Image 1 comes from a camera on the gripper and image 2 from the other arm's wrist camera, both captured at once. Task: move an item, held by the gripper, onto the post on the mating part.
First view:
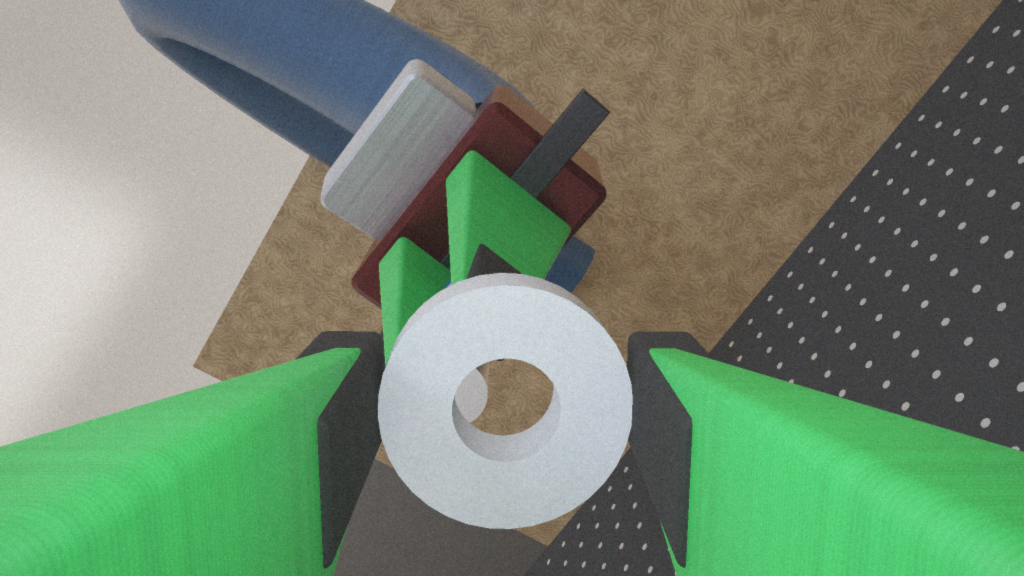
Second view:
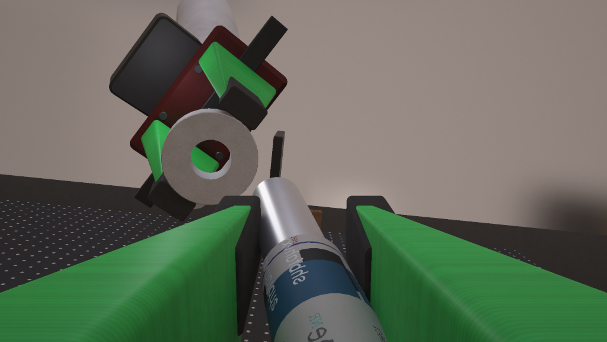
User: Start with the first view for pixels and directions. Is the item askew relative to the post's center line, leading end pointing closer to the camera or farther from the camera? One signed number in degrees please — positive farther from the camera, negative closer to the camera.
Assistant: 0.3

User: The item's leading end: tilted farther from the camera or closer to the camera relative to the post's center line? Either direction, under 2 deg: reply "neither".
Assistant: neither

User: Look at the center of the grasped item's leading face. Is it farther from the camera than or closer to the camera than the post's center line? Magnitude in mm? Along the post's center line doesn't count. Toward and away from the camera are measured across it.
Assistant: Closer, 17 mm

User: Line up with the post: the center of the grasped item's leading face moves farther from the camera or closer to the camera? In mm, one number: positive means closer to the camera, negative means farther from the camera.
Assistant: -17

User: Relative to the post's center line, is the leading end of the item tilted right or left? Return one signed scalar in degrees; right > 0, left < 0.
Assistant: -2.0

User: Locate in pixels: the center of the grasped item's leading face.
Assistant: (503, 388)

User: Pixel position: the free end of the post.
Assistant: (452, 393)

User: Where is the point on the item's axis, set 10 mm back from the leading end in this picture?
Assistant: (506, 409)

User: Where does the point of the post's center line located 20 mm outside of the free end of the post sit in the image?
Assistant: (446, 427)

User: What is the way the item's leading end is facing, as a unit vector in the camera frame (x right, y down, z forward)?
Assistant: [-0.05, -0.19, 0.98]

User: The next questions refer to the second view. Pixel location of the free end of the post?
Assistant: (276, 201)

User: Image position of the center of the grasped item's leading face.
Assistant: (210, 159)

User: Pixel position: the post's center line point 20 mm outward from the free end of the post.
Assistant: (269, 181)

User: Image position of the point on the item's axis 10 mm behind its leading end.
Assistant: (210, 154)

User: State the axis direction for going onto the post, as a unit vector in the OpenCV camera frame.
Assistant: [0.18, 0.28, -0.94]

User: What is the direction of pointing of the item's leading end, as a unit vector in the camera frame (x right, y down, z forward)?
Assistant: [0.20, 0.25, -0.95]

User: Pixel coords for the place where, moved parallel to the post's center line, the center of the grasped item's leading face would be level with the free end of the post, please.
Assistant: (209, 199)

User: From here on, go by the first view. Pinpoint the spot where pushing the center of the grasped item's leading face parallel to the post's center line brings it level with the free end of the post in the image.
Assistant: (503, 320)
